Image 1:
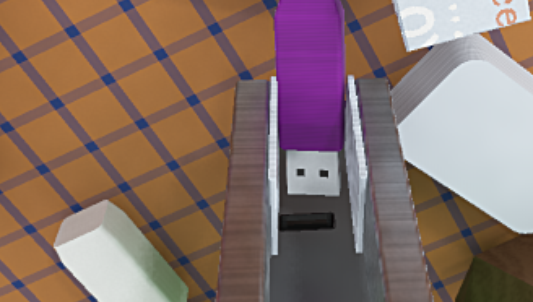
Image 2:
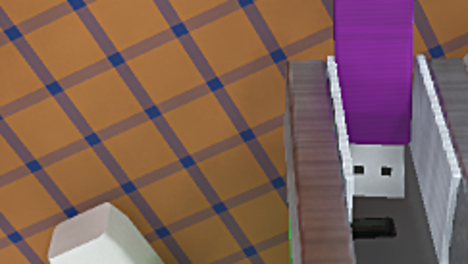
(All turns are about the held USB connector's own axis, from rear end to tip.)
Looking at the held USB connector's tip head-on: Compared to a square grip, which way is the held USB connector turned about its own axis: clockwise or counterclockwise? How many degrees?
counterclockwise, 11°
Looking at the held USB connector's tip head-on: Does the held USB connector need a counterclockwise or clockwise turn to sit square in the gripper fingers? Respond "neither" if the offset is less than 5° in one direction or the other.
clockwise
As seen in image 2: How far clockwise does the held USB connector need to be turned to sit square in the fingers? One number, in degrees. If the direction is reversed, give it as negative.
-11
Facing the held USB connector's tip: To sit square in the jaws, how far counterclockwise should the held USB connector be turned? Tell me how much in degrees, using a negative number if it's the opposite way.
-11
